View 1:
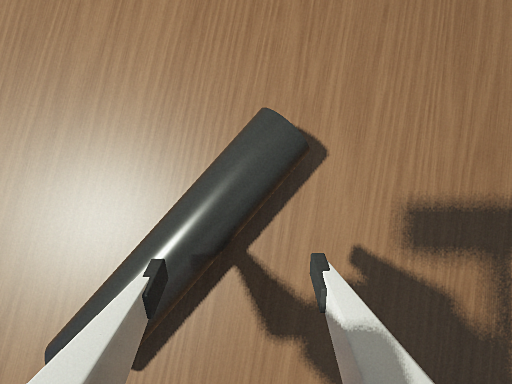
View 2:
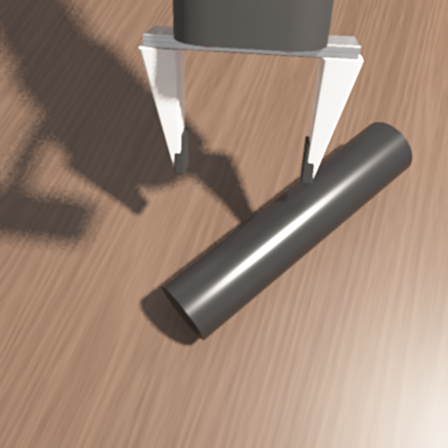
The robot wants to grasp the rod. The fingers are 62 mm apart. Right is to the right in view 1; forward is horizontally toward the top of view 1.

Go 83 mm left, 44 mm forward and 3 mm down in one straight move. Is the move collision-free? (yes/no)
yes
